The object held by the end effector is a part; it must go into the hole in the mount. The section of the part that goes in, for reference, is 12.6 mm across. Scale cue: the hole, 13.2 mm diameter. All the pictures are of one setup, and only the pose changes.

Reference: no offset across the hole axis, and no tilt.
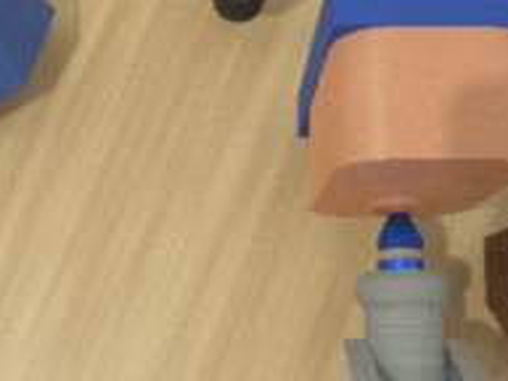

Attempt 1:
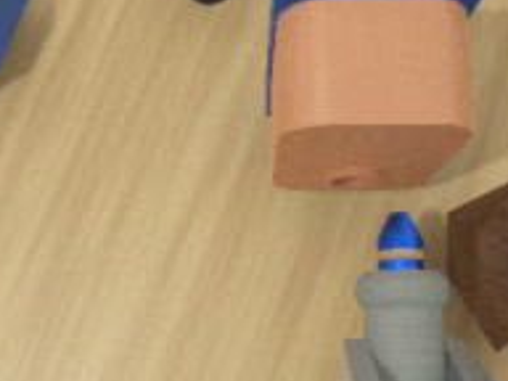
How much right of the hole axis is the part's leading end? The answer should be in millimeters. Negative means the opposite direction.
11.9
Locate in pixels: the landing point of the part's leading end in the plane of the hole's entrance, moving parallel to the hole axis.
(397, 179)
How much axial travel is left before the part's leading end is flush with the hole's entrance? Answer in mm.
9.8 mm

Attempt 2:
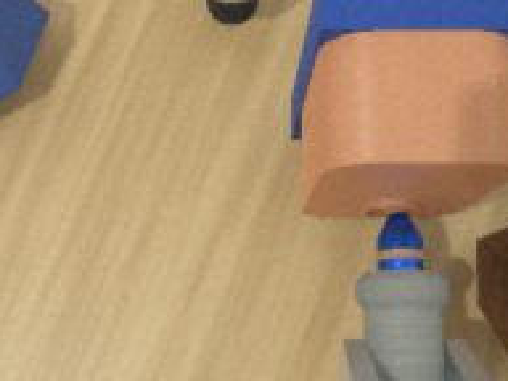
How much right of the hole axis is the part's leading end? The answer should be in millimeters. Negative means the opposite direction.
2.6
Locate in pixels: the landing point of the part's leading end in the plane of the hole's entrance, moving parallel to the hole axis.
(398, 212)
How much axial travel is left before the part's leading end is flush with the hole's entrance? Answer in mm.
0.4 mm

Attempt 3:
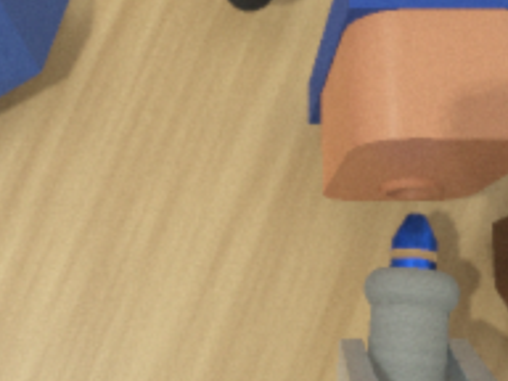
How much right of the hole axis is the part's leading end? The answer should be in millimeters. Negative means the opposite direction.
1.6
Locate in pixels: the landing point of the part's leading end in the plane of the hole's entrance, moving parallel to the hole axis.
(415, 192)
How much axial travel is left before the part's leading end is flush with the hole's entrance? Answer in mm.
6.5 mm

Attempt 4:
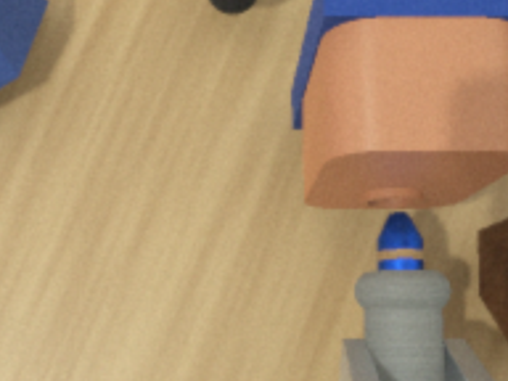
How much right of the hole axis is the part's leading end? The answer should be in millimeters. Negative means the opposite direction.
1.9
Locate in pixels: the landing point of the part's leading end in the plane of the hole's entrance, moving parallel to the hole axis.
(398, 203)
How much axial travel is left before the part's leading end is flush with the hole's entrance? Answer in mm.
2.9 mm

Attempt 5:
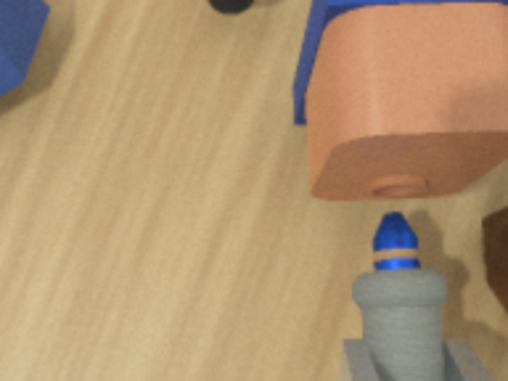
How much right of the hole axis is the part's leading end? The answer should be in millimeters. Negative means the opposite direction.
-1.6
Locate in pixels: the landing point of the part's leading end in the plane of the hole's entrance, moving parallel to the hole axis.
(391, 190)
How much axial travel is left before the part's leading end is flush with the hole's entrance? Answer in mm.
6.7 mm

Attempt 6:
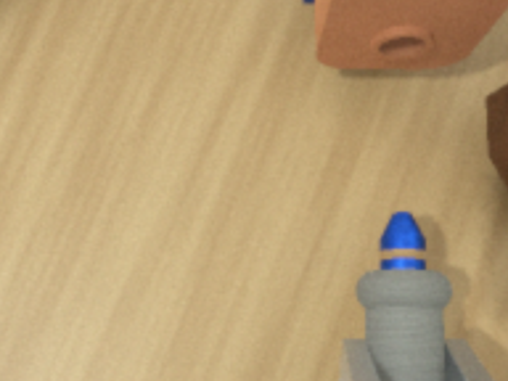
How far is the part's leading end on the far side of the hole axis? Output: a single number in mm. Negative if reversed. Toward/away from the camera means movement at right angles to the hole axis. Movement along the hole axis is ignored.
4.8
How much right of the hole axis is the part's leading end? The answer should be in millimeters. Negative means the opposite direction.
-2.0
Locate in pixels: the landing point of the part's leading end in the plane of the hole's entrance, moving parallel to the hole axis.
(395, 54)
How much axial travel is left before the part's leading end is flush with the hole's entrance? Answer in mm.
47.3 mm

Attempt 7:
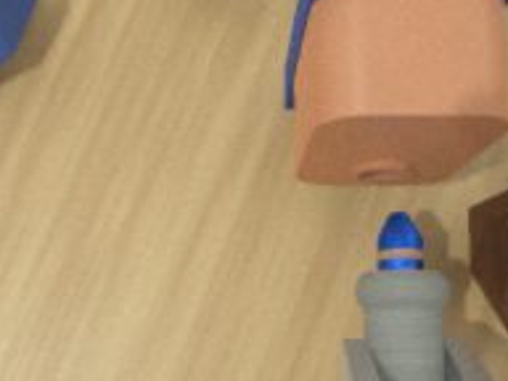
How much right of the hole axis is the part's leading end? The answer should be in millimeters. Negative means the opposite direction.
4.3
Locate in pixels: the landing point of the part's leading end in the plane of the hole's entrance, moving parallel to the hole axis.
(396, 176)
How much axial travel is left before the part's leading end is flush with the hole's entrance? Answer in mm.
10.8 mm
